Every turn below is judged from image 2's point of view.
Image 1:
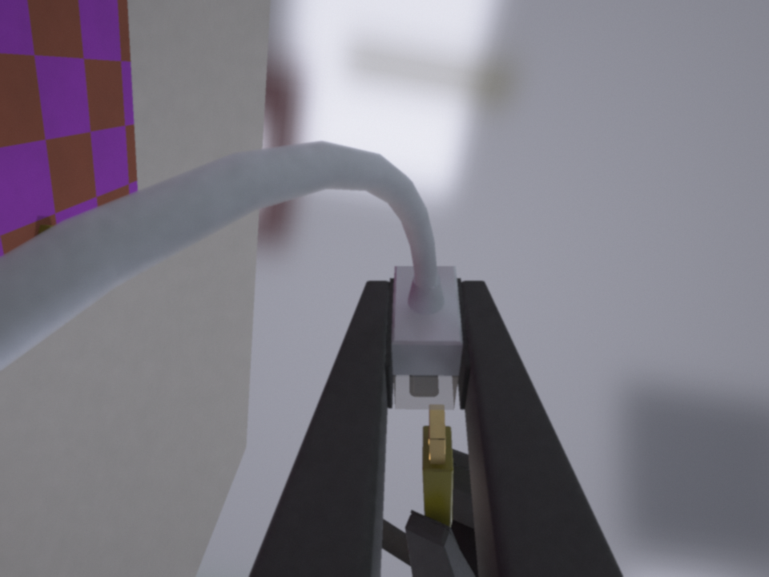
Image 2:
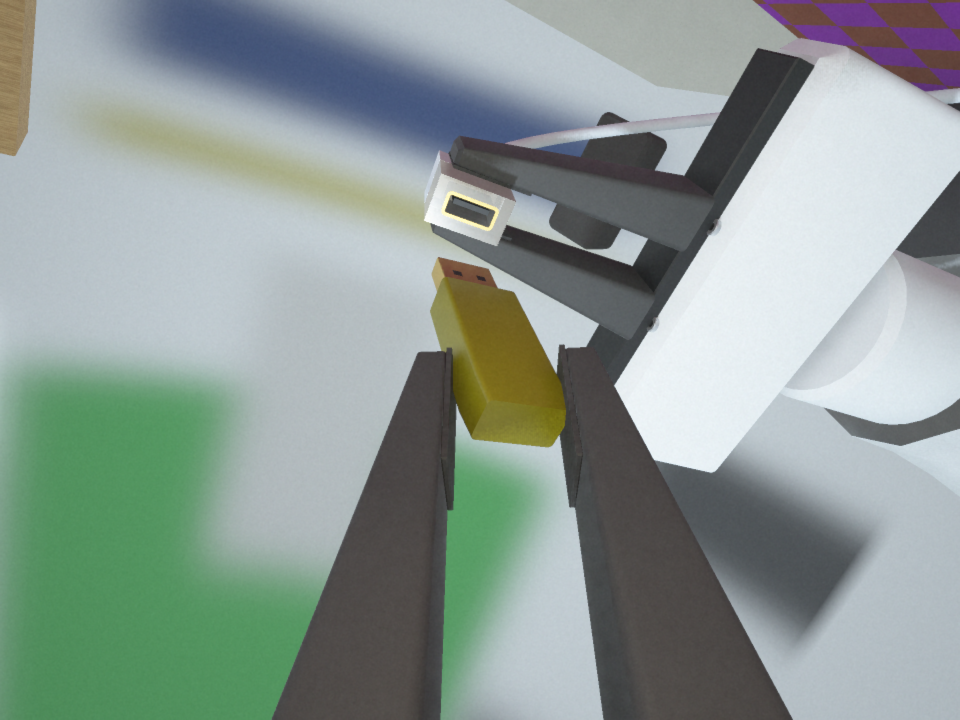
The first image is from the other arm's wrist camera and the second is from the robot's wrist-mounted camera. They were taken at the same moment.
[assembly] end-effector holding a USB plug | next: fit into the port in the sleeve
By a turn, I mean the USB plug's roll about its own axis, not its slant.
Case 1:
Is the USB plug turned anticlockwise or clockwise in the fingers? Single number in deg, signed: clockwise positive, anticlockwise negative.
23
